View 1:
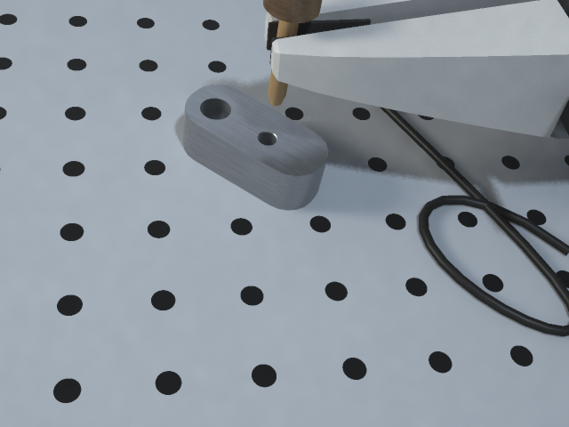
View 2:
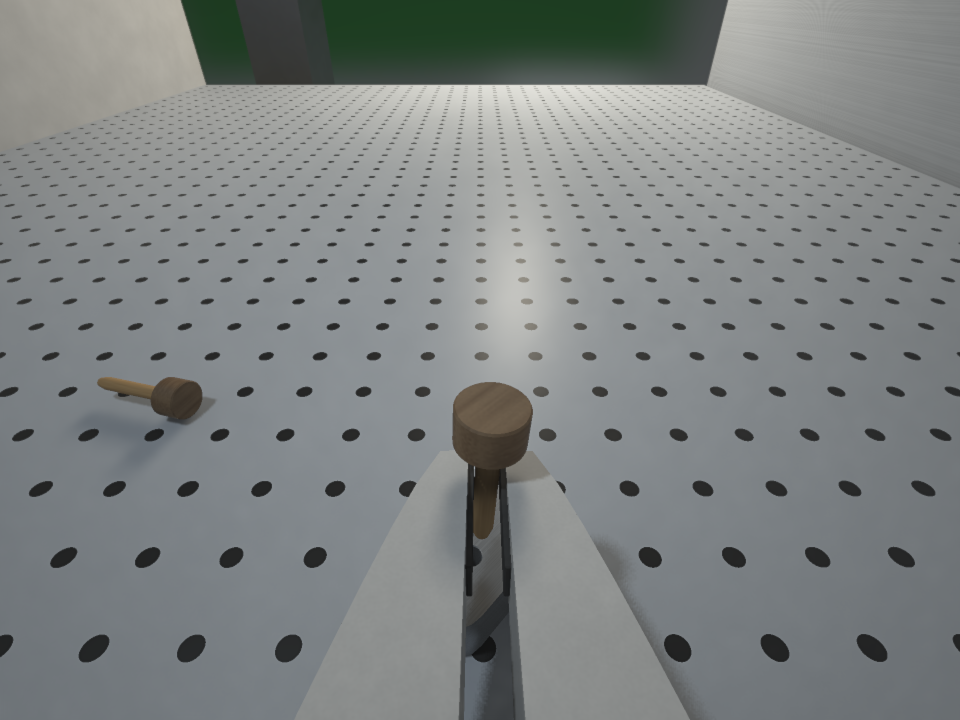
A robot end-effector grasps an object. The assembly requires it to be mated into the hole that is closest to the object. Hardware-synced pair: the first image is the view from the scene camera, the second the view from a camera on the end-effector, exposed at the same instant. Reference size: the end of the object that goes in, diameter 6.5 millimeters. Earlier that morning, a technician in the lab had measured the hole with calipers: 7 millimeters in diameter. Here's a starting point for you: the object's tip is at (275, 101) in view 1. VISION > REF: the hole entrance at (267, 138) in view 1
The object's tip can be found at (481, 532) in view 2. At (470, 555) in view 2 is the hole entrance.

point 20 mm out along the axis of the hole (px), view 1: (274, 97)
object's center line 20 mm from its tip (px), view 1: (283, 55)
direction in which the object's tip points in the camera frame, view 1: [-0.14, 0.67, 0.73]
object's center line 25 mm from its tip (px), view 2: (486, 477)
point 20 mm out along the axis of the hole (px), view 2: (470, 517)
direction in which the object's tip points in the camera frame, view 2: [-0.05, 0.79, 0.61]
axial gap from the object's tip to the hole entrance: 15.0 mm
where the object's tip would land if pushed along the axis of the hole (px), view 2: (481, 560)
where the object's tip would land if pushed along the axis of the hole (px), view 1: (270, 131)
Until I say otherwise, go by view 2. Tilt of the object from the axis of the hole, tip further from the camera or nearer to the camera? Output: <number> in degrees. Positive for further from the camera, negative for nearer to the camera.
0
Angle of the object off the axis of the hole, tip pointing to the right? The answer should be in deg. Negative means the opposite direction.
-3
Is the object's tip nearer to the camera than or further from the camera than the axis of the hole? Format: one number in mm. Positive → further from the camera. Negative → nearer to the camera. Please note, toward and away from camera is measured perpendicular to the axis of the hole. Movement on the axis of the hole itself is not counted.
-1.5
